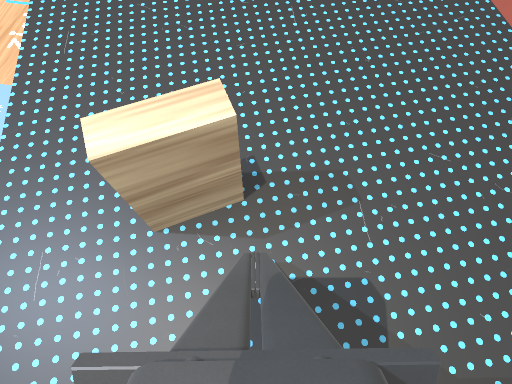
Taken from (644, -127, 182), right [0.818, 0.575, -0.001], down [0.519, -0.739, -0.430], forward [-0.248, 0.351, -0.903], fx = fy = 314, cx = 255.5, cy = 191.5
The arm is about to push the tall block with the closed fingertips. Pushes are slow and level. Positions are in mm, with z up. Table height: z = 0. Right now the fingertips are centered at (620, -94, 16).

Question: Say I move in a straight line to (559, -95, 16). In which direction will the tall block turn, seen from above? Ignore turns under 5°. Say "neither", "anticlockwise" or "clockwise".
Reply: clockwise
